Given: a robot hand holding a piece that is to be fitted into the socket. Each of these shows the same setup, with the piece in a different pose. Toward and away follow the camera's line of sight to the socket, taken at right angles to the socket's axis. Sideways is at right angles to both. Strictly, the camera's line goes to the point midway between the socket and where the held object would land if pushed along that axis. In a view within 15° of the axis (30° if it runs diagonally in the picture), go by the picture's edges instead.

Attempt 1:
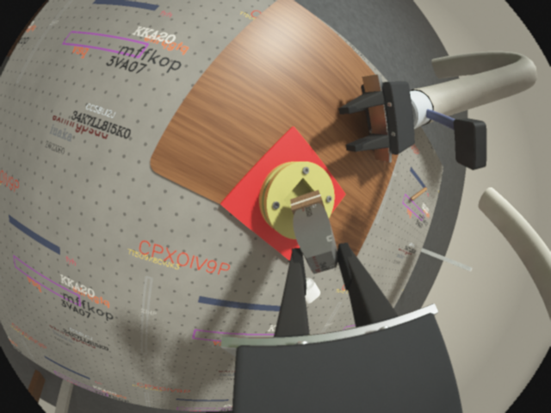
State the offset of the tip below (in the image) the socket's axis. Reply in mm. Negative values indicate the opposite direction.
4

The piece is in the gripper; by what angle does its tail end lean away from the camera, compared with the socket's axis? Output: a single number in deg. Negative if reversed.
-14

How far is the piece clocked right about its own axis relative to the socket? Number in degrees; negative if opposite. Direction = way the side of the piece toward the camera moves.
18

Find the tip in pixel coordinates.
x=308, y=205

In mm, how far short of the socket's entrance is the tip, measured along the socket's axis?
11 mm

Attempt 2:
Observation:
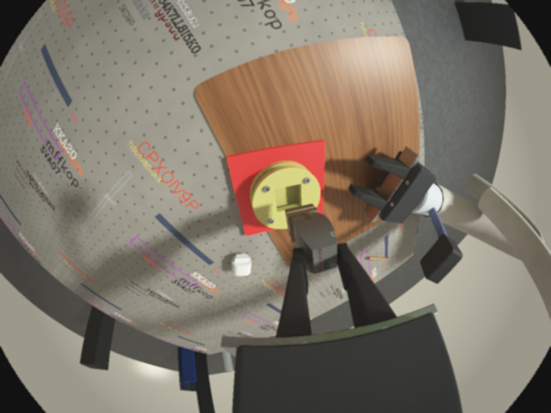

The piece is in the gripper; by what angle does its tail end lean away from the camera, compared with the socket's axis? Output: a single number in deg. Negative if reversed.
-14

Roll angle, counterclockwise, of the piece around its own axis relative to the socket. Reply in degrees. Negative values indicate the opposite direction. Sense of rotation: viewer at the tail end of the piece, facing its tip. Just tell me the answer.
2

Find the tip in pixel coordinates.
x=299, y=218

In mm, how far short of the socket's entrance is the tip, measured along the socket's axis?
31 mm

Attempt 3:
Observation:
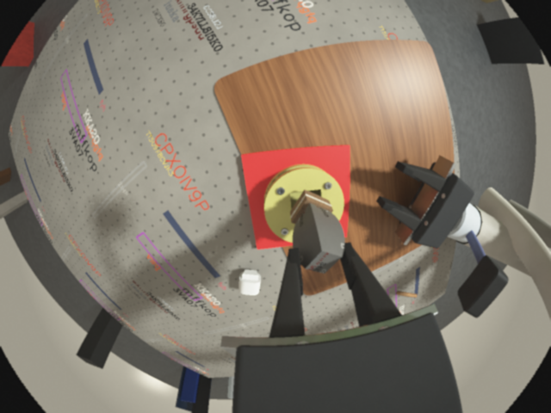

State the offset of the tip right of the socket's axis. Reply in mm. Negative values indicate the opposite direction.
2

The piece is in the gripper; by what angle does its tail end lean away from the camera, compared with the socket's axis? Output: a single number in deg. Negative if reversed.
9

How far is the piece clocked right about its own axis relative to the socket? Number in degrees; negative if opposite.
31

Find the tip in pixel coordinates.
x=309, y=205

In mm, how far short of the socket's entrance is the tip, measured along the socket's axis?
3 mm

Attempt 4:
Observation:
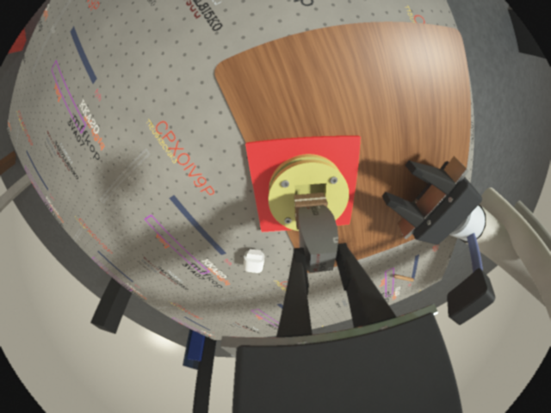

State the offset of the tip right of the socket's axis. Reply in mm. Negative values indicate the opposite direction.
-3

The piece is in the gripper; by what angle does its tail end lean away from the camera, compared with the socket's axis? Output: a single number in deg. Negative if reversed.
0

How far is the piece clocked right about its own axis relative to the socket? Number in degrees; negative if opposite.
0

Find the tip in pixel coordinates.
x=308, y=205

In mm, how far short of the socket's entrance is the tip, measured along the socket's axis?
6 mm

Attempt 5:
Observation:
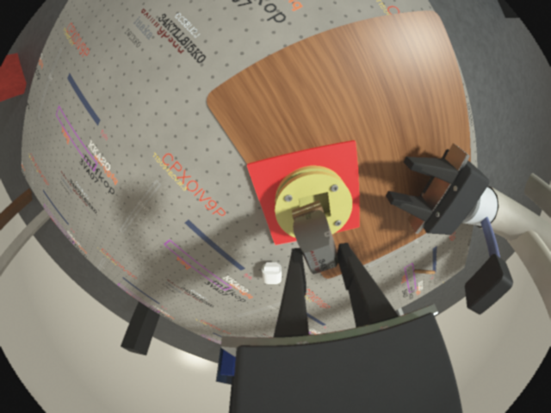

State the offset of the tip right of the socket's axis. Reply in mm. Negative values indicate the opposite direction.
-7

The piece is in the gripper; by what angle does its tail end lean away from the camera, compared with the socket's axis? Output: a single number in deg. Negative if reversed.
-10

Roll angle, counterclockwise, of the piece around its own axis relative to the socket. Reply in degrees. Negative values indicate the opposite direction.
9

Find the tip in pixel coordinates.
x=309, y=216

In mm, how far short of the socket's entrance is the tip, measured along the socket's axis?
6 mm

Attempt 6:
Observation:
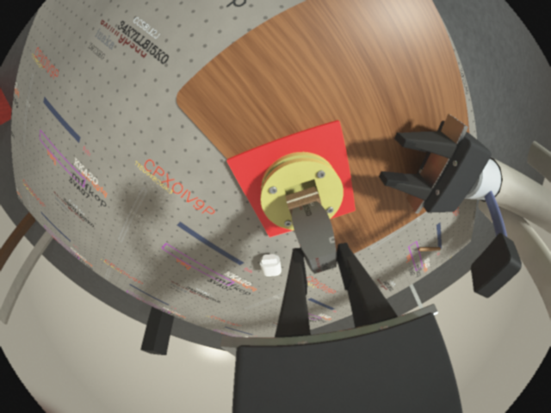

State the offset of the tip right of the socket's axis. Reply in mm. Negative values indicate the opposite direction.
-1

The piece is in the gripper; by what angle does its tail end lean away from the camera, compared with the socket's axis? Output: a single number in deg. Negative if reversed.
4

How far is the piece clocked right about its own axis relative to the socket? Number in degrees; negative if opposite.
2

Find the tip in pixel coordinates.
x=303, y=201

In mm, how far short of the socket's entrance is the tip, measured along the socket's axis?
4 mm
